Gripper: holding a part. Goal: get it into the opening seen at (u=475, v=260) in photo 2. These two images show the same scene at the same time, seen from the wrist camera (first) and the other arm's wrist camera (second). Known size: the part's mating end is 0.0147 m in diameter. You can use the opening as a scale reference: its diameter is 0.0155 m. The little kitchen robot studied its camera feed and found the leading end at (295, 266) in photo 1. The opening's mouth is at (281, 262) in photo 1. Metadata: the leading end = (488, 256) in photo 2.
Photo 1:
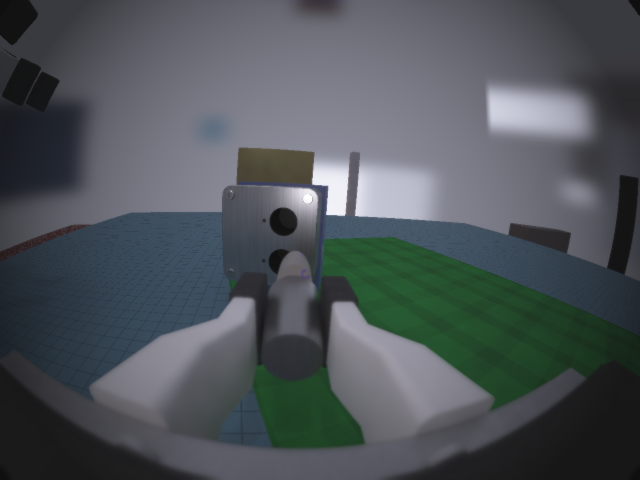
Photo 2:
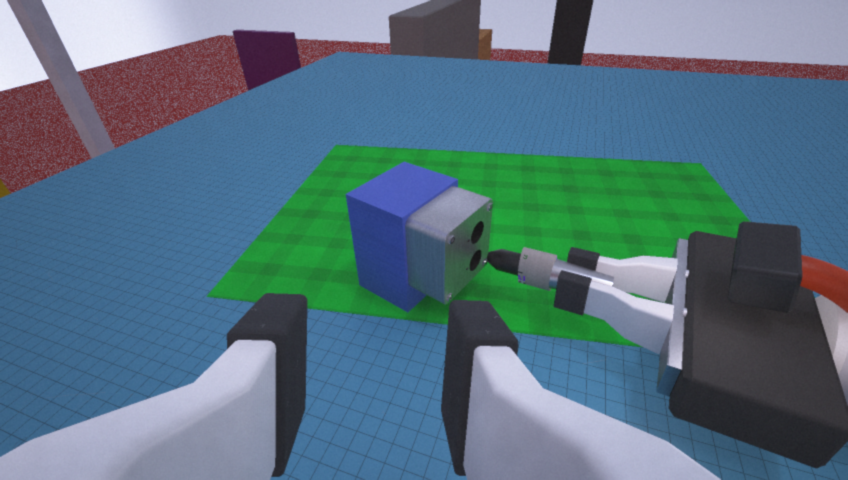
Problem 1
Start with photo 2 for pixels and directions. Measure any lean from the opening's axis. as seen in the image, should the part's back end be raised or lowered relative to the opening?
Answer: it should be lowered.
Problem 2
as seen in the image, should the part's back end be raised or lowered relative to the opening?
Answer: it should be lowered.
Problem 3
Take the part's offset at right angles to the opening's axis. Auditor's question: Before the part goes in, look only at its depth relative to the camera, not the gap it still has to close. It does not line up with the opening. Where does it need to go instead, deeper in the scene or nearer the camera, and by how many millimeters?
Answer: Nearer the camera, 5.9 mm
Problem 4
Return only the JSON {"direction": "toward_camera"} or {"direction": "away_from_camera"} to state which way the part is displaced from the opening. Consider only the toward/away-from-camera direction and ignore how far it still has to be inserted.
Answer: {"direction": "away_from_camera"}
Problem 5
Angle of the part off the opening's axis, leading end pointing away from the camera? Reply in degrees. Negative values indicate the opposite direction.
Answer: -5
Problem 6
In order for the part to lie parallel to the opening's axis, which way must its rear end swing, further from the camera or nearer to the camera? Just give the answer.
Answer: Nearer
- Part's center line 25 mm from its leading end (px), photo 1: (294, 282)
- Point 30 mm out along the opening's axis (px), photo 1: (267, 283)
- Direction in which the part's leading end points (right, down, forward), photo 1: [-0.09, -0.18, 0.98]
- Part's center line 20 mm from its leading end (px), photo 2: (517, 264)
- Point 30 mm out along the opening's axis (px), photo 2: (516, 278)
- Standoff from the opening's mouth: 5.0 mm
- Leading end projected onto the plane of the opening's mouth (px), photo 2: (481, 253)
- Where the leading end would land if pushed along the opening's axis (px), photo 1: (296, 263)
